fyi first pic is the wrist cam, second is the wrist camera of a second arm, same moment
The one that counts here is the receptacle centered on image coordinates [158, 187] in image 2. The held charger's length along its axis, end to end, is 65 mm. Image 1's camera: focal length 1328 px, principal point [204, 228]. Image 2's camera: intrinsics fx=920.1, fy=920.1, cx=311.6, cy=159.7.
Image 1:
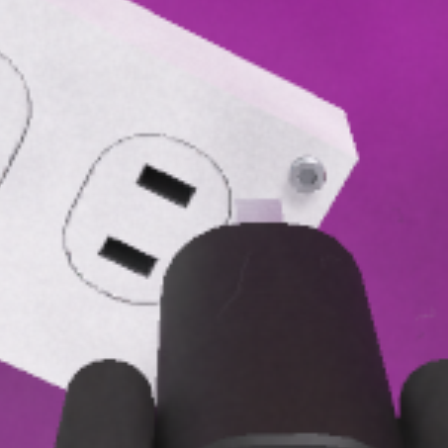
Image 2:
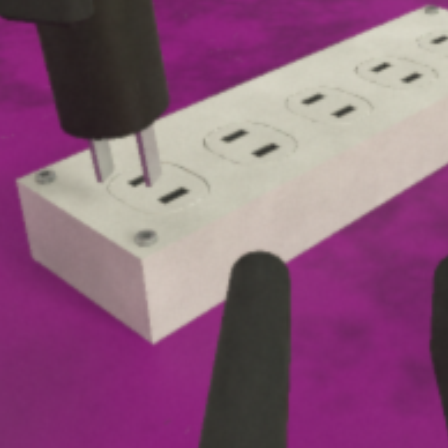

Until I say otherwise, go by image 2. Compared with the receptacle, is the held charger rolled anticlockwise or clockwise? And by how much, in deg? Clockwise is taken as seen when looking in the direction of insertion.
anticlockwise, 27°
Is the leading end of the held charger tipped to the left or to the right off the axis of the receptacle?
right
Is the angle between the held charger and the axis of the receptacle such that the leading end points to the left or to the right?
right
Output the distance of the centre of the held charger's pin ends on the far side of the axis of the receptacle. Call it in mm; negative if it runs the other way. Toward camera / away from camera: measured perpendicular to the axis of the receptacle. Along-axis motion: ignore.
-14.7
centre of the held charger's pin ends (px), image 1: [256, 243]
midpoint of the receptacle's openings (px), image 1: [146, 221]
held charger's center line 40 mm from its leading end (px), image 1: [271, 397]
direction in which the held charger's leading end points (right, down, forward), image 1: [-0.01, -0.42, 0.91]
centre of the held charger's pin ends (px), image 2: [130, 179]
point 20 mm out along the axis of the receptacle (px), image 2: [150, 118]
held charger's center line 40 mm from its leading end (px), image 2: [97, 21]
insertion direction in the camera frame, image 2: [0.02, 0.87, 0.49]
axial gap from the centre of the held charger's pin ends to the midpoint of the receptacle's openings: 11.5 mm
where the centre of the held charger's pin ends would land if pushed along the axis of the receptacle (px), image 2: [135, 220]
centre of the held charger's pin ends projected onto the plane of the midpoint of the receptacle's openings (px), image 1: [254, 214]
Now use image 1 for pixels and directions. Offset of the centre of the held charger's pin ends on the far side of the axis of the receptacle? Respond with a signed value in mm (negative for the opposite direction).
-2.0
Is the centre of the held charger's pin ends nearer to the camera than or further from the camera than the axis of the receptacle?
nearer
